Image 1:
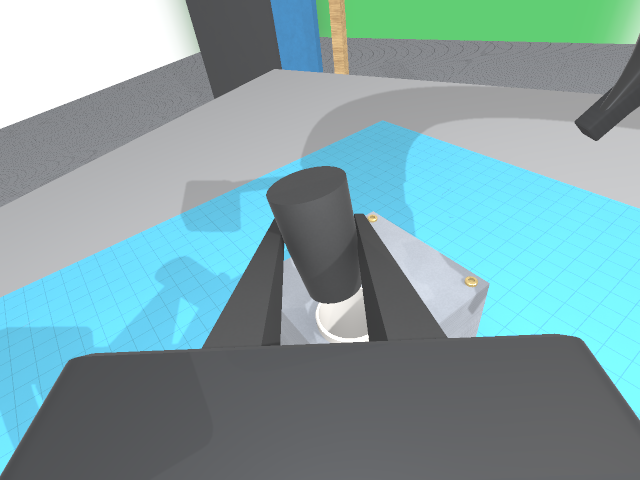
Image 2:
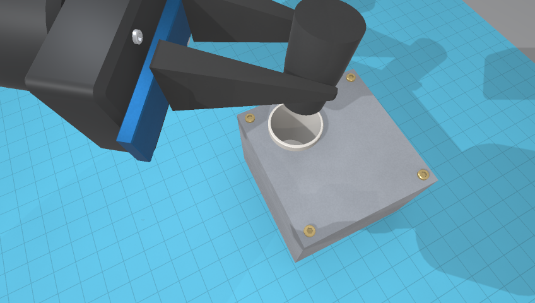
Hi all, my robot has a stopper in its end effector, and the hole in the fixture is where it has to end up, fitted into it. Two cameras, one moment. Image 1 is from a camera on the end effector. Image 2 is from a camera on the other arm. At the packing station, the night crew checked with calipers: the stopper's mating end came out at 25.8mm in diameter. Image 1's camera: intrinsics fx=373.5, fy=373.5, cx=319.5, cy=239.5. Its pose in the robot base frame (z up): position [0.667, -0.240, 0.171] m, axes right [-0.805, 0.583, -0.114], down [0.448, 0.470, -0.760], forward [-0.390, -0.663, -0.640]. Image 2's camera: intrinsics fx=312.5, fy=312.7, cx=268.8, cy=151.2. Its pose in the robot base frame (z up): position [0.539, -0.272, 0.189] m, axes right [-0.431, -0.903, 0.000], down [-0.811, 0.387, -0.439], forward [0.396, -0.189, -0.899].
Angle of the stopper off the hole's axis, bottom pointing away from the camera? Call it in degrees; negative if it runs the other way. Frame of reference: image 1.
-8
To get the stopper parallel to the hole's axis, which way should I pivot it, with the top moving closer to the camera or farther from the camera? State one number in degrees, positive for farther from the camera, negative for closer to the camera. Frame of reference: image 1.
-8
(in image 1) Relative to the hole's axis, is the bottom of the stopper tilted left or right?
right
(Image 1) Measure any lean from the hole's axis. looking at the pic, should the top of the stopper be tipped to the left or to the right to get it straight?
right
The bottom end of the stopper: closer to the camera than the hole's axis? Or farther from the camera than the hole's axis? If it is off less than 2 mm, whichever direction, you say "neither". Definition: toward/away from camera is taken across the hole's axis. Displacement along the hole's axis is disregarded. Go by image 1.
neither
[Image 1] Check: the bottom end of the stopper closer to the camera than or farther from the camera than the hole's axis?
farther
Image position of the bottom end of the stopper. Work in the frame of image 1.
[334, 284]
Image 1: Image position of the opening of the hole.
[350, 311]
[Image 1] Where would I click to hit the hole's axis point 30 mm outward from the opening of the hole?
[345, 258]
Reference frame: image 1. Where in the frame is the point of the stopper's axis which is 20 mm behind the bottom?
[322, 242]
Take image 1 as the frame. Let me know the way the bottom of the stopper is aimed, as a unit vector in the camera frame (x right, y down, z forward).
[0.24, 0.82, 0.52]
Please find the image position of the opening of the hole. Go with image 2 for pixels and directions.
[295, 122]
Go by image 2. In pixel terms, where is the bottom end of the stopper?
[302, 97]
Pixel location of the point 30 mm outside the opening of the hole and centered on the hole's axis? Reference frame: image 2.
[301, 87]
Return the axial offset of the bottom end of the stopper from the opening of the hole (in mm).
15.6
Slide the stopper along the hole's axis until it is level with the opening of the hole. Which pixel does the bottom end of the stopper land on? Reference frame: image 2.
[299, 115]
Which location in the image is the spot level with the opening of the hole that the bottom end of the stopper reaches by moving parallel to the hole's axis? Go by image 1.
[338, 309]
